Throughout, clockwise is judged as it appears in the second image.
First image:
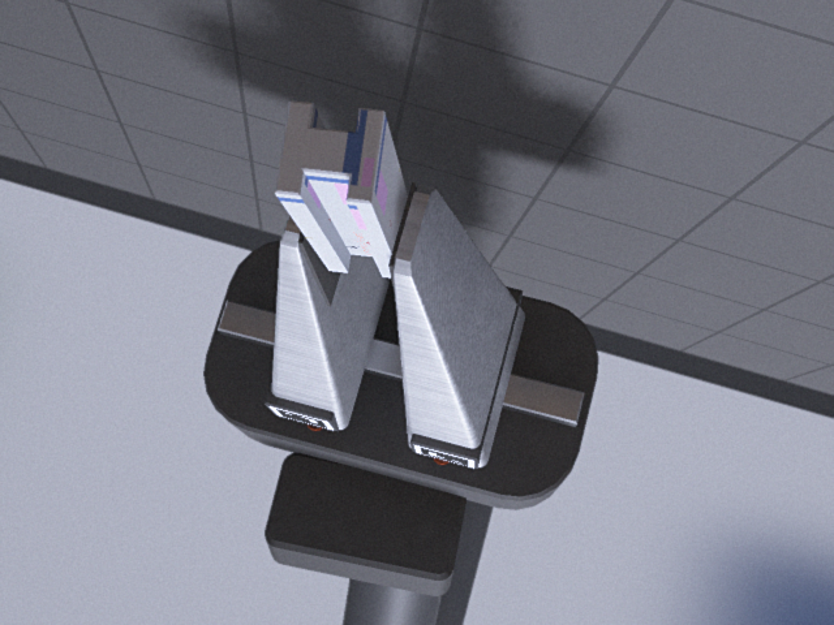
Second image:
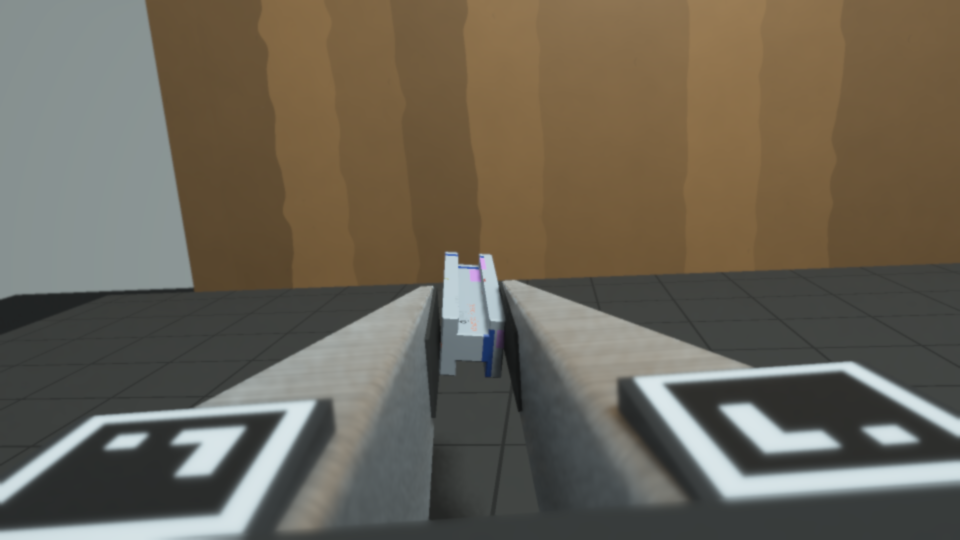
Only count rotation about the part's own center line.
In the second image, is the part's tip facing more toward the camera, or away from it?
Away
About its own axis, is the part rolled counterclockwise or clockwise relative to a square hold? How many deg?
7.6° clockwise
